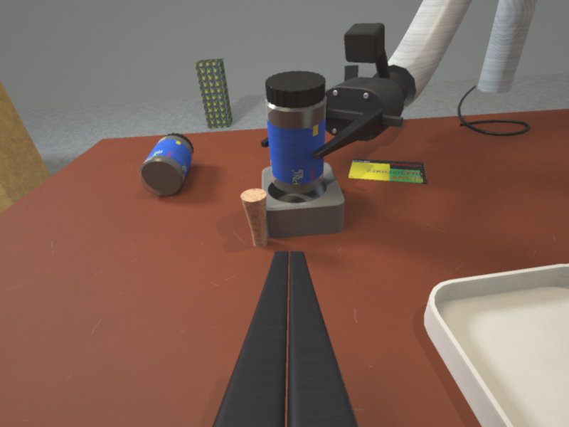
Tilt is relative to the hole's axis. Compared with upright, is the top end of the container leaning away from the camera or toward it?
toward
